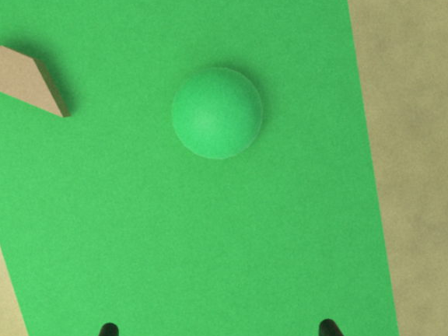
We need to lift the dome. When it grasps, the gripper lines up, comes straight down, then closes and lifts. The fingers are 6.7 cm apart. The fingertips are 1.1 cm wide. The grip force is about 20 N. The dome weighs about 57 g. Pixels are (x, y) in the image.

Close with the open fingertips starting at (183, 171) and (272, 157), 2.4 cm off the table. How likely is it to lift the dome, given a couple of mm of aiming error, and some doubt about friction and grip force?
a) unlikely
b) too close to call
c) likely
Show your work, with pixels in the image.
Way in: clear.
Between the pads: nothing. They close 0.5 cm to the side of it.
Answer: a
